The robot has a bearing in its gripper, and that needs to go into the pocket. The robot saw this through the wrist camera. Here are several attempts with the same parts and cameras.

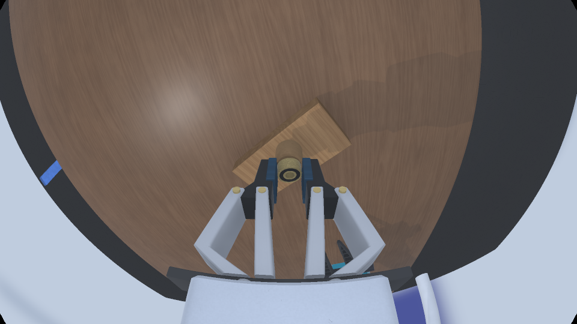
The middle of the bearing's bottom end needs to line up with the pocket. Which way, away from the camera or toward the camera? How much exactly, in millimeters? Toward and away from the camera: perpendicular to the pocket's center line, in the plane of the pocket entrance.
2 mm away
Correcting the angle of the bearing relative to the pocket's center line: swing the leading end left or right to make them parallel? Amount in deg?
4° right
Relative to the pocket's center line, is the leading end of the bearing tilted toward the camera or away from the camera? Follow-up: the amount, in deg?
10° toward
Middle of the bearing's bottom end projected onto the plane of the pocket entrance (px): (288, 164)

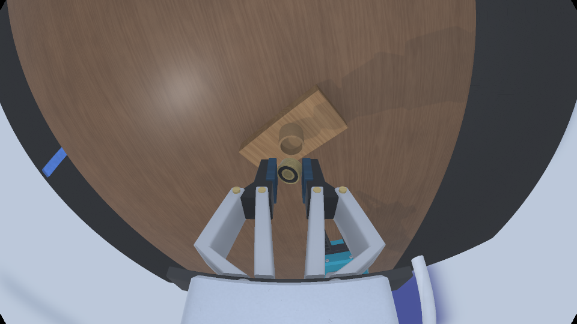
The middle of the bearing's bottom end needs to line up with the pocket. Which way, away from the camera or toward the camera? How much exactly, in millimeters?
0 mm
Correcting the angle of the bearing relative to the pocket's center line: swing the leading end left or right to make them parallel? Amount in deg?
19° left
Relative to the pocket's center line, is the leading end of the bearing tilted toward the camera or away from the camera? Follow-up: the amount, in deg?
6° away
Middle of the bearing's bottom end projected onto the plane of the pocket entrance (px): (291, 146)

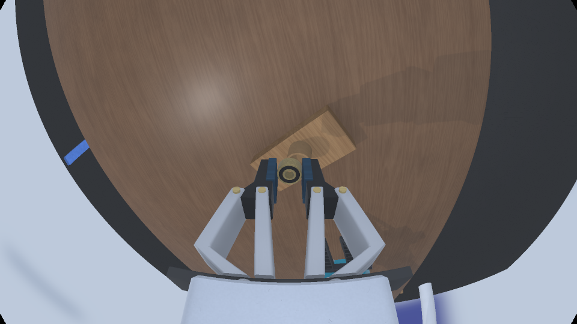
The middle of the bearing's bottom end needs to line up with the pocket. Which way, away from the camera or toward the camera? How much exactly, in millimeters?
13 mm away
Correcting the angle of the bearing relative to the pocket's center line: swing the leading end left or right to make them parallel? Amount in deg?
4° right
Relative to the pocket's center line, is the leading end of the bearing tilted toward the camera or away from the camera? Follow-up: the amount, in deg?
6° away
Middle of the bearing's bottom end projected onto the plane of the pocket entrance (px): (293, 150)

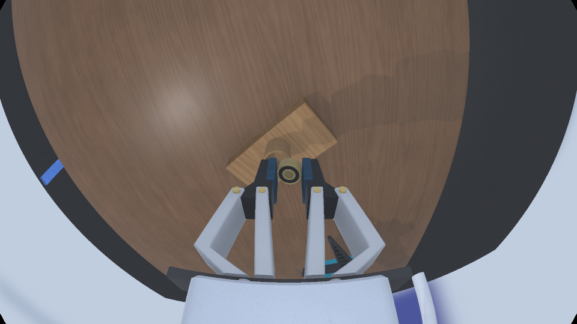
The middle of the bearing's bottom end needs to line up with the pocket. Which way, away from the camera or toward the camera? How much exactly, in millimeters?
4 mm away
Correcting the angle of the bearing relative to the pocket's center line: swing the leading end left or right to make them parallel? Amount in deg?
10° left
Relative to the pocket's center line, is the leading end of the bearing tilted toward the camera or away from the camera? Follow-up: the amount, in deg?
3° away
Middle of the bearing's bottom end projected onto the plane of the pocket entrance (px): (290, 158)

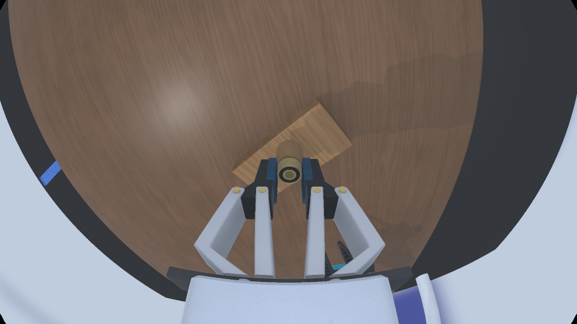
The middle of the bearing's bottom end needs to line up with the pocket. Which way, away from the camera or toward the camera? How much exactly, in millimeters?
0 mm
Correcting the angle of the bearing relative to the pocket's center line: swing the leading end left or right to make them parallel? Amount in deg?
0°
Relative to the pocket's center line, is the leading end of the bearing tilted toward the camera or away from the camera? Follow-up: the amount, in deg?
0°
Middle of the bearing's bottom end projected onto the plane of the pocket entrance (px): (289, 166)

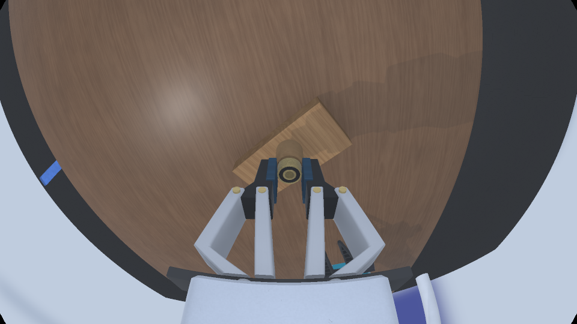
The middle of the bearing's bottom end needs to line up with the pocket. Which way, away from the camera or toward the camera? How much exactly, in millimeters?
0 mm
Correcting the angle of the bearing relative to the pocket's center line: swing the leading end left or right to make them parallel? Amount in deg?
0°
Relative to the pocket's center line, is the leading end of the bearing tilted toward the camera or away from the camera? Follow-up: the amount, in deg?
0°
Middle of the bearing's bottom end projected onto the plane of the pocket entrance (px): (289, 165)

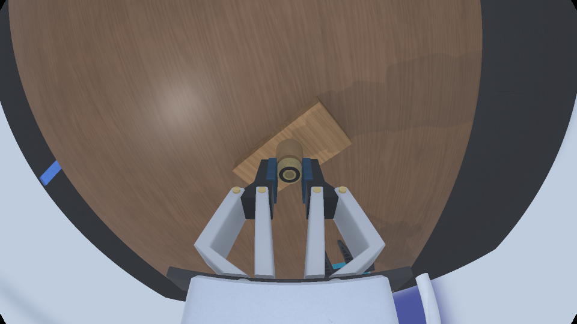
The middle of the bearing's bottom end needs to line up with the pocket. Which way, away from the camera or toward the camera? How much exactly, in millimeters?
0 mm
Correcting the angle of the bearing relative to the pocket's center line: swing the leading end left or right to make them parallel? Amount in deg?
0°
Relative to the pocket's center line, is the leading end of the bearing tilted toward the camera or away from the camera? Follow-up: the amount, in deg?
0°
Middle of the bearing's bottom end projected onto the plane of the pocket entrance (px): (289, 165)

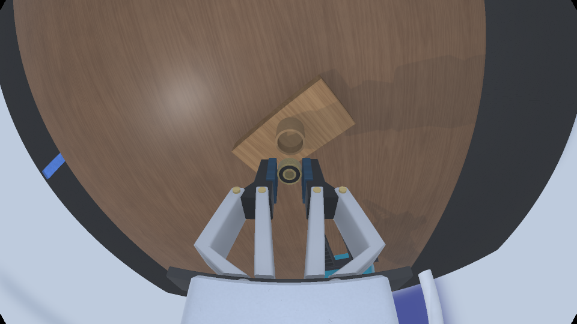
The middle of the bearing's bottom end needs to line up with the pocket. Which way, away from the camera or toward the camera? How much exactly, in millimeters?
18 mm toward
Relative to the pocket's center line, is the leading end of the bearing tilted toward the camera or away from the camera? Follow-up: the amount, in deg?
7° away
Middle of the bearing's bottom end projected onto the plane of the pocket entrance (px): (289, 162)
